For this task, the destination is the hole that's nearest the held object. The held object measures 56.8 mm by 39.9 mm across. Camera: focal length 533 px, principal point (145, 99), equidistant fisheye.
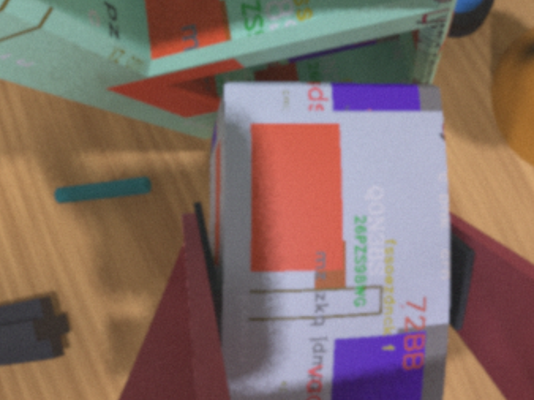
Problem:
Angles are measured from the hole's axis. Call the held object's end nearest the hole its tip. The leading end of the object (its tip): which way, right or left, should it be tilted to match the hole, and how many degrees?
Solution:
Left, 7°

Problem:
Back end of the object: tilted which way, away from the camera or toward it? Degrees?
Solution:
Toward the camera, 4°

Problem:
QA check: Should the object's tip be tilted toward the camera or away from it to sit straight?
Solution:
The tip should be tilted 4° toward the camera.

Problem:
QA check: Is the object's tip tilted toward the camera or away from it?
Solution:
The tip is tilted 4° away from the camera.

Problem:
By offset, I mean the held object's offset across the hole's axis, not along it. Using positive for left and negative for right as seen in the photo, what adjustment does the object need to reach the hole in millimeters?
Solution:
-5.1 mm

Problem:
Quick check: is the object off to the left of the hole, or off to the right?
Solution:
It's off to the left.
